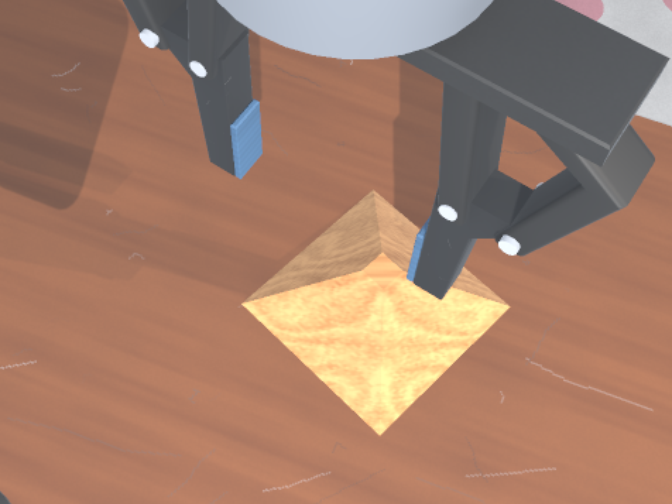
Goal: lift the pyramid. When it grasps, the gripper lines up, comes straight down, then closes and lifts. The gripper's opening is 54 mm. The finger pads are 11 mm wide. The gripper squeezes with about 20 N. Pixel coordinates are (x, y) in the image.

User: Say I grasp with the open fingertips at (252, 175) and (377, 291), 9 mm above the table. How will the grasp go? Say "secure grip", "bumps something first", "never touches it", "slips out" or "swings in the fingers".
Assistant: bumps something first
